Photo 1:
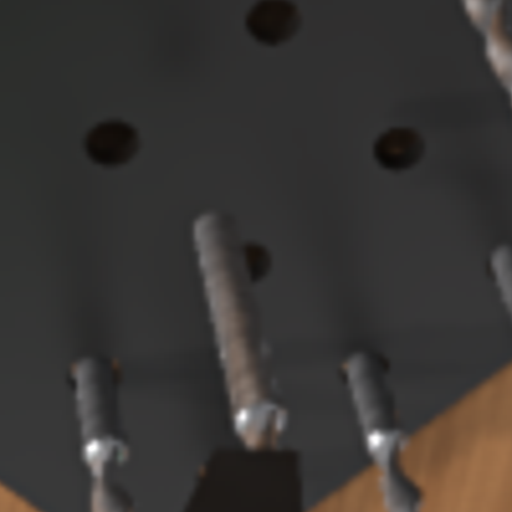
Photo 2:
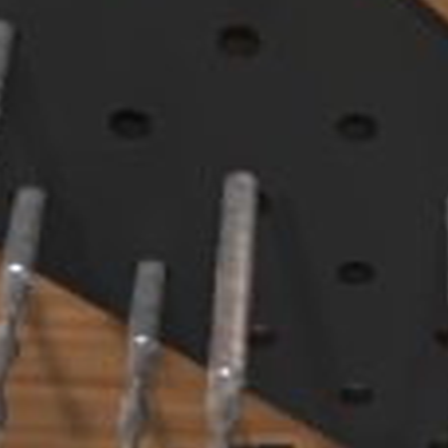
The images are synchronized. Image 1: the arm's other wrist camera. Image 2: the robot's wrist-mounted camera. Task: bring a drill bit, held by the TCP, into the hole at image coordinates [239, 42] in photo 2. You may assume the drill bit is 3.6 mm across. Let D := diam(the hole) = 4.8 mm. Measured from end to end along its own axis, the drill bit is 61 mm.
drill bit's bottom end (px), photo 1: (215, 226)
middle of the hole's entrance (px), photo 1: (112, 143)
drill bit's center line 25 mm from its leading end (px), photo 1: (256, 405)
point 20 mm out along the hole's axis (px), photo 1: (134, 269)
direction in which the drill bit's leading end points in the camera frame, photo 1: [-0.32, -0.55, 0.77]
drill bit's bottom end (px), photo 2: (241, 181)
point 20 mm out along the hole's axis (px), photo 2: (228, 170)
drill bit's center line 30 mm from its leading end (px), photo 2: (225, 404)
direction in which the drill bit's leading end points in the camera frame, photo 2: [-0.09, -0.74, 0.66]
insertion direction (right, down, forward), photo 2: [-0.09, -0.74, 0.66]
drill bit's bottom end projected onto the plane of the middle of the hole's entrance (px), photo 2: (248, 89)
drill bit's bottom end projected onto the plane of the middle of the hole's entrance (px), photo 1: (195, 138)
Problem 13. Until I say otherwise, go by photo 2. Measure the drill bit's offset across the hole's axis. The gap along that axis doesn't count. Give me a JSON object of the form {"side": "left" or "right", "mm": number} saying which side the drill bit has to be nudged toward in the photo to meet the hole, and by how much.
{"side": "left", "mm": 1.4}
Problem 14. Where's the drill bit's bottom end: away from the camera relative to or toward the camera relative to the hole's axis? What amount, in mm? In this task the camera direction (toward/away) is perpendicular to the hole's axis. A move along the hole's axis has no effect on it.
away, 7.1 mm
